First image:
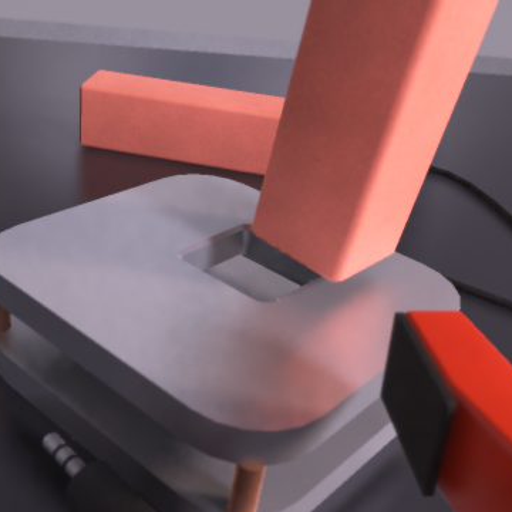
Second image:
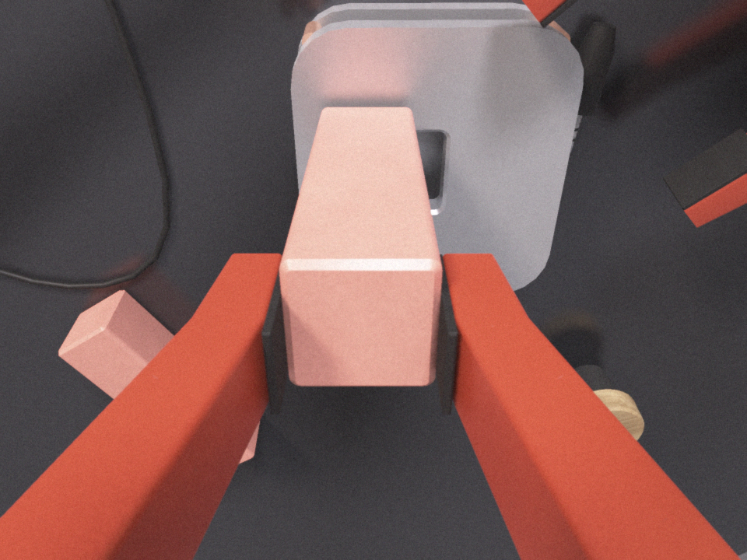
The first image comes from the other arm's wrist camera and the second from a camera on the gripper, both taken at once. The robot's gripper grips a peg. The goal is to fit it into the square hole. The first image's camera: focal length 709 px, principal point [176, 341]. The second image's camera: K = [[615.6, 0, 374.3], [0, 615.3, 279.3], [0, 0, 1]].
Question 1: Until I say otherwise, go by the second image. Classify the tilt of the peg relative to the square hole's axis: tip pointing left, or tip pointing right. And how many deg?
Right, 1°

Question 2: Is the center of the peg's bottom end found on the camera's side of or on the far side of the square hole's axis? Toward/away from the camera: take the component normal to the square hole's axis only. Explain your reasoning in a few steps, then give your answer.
The second image: tip at [367, 150], square hole at [401, 174]
The first image: tip at [321, 244], square hole at [256, 259]
Let g be the gap along the axis, d the offset away from the second image's camera, and s the offset to the right in the second image
s ≈ -9.1 mm
In the second image it looks -7.7 mm out along the axis: 0.44 g + 0.9 d + 0.05 s = -7.7
In the first image it looks 5.5 mm out along the axis: 0.88 g + 0.23 d - 0.41 s = 5.5
Solving: g = 4.7 mm, d = -10.4 mm
So: Camera's side

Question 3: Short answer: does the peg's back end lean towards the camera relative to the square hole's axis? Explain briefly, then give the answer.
Tip at [367, 150]
50 mm back along its center line: [364, 231]
If it were straight, that would be at [370, 250]
The difference has a component of 18.8 px towards the camera
At about 4.17 px/mm, that's 18.8 / 4.17 = 4.5 mm
Its back end leans asin(4.5 / 50) = 5° that way, so its tip points away from the camera
So: Yes

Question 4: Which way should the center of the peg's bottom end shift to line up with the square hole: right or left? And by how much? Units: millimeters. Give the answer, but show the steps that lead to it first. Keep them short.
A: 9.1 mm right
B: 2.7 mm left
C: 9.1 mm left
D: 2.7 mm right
Tip at [367, 150], square hole at [401, 174]
Gap along the axis ≈ 4.7 mm
Pushed straight in, it lands at [366, 143]
Its miss has a component of 32.1 px left
Scale that way ≈ 3.54 px/mm
Offset = 32.1 / 3.54 = 9.1 mm
So: A
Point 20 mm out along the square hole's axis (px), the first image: [271, 173]
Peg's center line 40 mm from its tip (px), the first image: [384, 58]
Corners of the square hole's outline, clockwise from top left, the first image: [177, 254], [248, 223], [334, 265], [265, 302]
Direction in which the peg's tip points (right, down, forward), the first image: [-0.16, 0.77, 0.61]
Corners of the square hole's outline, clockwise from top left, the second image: [358, 133], [447, 132], [441, 211], [359, 212]
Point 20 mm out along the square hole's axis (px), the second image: [406, 208]
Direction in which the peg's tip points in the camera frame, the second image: [0.00, -0.51, 0.86]
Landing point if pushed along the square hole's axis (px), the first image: [317, 263]

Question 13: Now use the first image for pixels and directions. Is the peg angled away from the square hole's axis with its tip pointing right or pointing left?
Left

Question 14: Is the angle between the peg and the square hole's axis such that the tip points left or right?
Left
